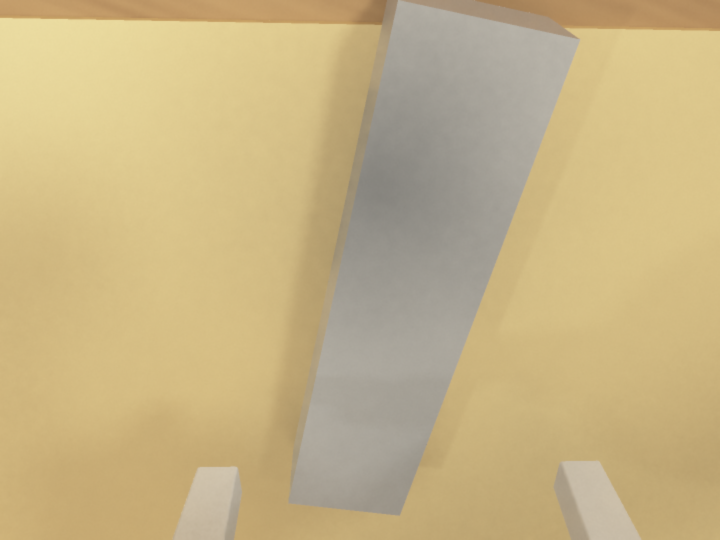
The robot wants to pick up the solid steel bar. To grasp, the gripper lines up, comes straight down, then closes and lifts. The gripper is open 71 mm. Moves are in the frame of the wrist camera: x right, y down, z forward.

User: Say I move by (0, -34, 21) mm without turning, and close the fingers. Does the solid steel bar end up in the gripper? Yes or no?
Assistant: Yes
